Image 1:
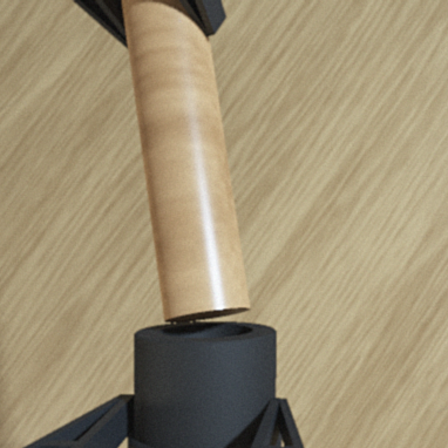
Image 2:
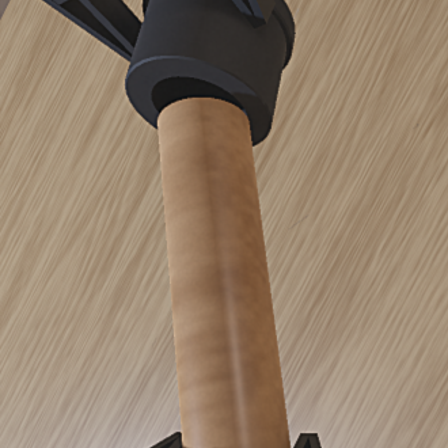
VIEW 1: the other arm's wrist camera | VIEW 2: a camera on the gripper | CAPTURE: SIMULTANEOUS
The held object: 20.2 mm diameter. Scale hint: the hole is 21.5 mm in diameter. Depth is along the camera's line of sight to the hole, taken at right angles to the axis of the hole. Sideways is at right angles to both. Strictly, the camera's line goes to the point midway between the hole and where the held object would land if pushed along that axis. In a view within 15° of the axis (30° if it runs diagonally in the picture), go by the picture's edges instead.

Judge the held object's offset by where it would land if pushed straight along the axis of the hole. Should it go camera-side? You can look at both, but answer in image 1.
Yes.
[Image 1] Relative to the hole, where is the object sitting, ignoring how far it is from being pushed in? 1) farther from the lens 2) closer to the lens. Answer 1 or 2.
1
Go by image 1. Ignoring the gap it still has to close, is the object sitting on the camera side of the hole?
No
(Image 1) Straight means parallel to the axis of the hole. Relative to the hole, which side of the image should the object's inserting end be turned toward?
Left
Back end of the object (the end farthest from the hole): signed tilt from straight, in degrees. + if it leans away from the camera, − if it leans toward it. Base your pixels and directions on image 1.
13°
